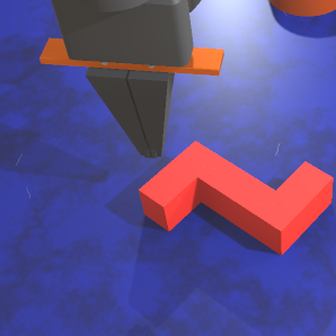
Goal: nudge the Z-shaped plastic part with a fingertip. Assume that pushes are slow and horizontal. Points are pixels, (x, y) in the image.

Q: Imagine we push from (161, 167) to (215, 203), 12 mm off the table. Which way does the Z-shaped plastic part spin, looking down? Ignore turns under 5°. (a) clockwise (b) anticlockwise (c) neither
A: b
